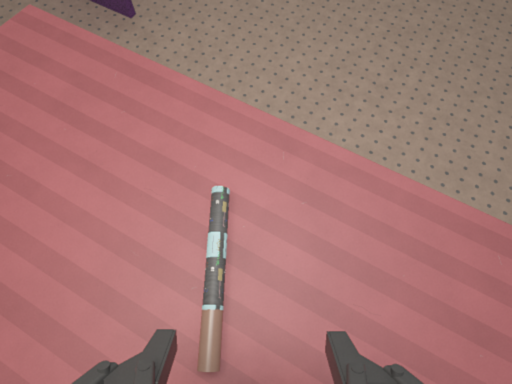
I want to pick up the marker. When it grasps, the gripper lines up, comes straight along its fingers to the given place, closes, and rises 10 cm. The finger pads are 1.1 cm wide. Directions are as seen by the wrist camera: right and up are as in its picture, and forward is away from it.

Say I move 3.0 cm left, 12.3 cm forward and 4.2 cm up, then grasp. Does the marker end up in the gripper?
Yes
